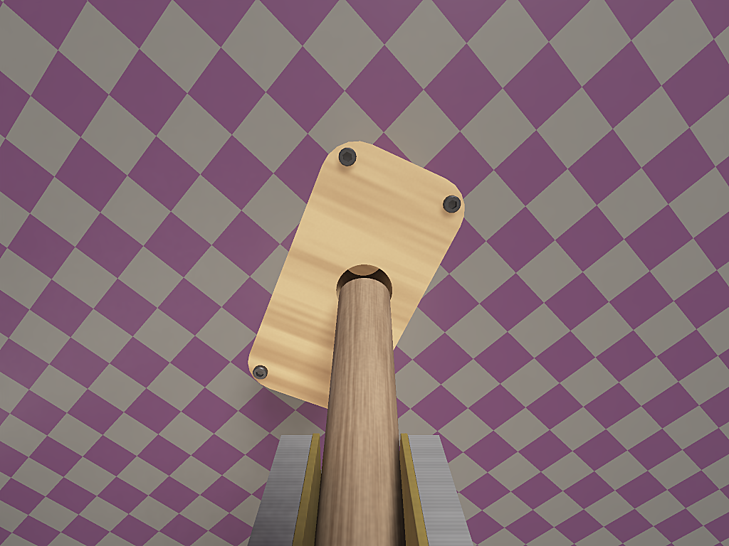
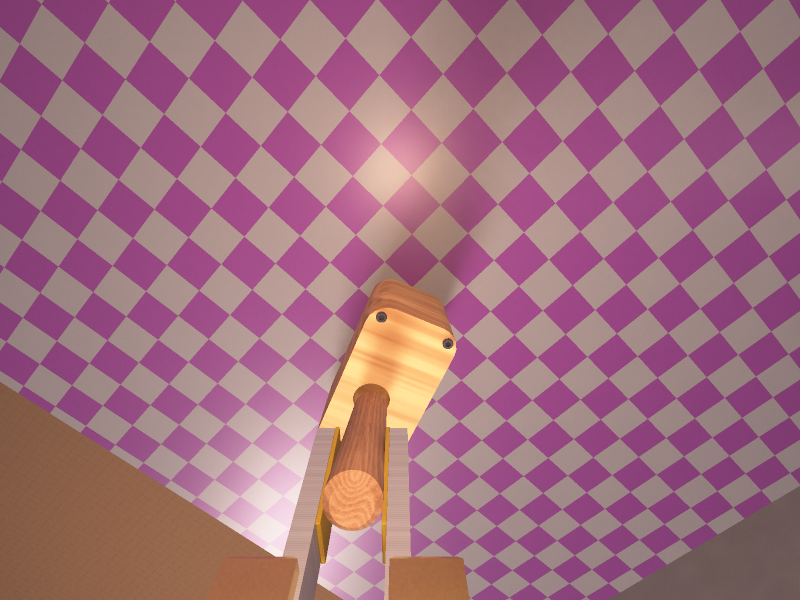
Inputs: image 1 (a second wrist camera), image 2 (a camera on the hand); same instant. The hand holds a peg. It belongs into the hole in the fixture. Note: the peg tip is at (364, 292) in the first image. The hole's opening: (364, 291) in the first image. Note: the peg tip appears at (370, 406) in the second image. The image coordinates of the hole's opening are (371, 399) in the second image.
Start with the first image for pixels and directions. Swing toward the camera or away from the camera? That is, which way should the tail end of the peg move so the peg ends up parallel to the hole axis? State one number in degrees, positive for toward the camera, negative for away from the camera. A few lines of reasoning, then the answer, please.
If it were straight, the peg would be seen about 23° from end-on
It's seen about 43° from end-on
Its tail end leans 43 - 23 = 20° away from the camera, so its tip points toward the camera
Answer: +20
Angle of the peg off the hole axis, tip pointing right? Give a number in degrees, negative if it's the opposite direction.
+2
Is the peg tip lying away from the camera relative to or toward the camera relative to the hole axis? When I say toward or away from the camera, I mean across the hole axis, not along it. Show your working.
The first image: tip at (364, 292), hole at (364, 291)
The second image: tip at (370, 406), hole at (371, 399)
Let g be the gap along the axis, d the offset away from the first image's camera, and s the offset to the right in the first image
s ≈ 0.0 mm
In the first image it looks 0.5 mm out along the axis: 0.39 g + 0.92 d = 0.5
In the second image it looks 3.1 mm out along the axis: 0.56 g - 0.82 d + 0.14 s = 3.1
Solving: g = 3.9 mm, d = -1.1 mm
Answer: Toward
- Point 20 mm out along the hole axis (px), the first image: (365, 322)
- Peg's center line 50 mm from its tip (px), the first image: (361, 475)
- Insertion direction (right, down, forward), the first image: [0.00, -0.34, 0.94]
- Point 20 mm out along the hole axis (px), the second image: (368, 427)
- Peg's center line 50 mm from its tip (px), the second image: (362, 449)
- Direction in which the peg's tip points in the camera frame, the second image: [-0.02, 0.00, 1.00]
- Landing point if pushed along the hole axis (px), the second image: (371, 401)
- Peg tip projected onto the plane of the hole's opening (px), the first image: (364, 287)
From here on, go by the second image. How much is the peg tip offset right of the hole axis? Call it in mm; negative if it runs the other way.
+0.2
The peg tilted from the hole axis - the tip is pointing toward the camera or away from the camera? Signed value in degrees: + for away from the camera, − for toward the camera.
+19
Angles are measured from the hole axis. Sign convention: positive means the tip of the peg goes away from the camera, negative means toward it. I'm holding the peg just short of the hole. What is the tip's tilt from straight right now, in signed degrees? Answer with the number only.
19
